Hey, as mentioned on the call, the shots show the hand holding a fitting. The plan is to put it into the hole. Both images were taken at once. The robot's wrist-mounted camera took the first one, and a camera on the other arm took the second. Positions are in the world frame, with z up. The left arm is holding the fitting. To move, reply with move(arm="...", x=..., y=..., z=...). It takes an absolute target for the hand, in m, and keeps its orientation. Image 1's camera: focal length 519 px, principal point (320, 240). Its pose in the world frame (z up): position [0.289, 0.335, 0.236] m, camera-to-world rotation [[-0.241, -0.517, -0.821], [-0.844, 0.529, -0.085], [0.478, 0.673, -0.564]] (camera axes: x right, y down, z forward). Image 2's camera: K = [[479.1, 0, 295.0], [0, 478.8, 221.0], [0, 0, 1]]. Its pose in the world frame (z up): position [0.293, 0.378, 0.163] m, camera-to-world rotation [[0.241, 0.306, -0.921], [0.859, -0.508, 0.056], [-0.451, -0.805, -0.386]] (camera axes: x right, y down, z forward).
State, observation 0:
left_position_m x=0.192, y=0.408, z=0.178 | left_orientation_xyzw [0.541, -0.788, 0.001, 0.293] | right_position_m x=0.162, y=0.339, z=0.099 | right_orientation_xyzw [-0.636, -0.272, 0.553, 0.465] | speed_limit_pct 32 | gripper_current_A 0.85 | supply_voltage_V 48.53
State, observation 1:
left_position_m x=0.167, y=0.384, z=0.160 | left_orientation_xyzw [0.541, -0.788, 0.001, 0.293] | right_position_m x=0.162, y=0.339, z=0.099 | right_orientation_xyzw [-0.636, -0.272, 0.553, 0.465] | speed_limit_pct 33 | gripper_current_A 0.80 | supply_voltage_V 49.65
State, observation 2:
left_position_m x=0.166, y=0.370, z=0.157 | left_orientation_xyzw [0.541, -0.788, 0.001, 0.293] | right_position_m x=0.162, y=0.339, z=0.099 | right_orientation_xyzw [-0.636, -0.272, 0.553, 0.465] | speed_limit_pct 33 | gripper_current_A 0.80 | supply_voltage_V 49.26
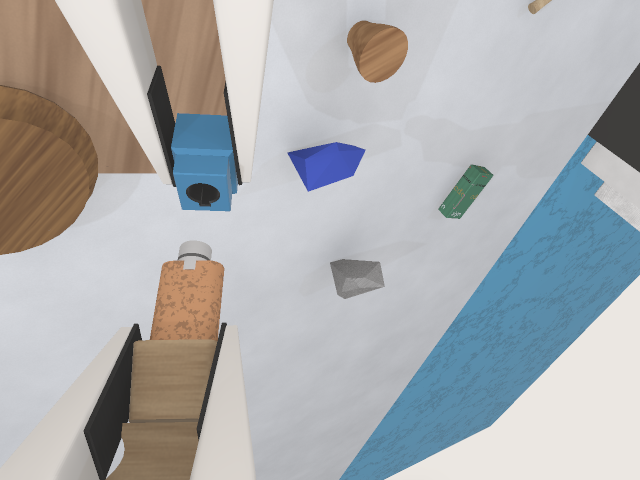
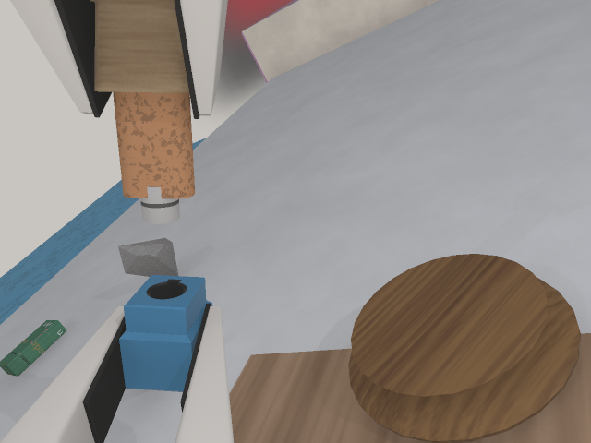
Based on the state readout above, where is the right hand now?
x=0.162, y=0.339, z=0.099

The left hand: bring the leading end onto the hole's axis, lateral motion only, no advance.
move(arm="left", x=0.166, y=0.370, z=0.157)
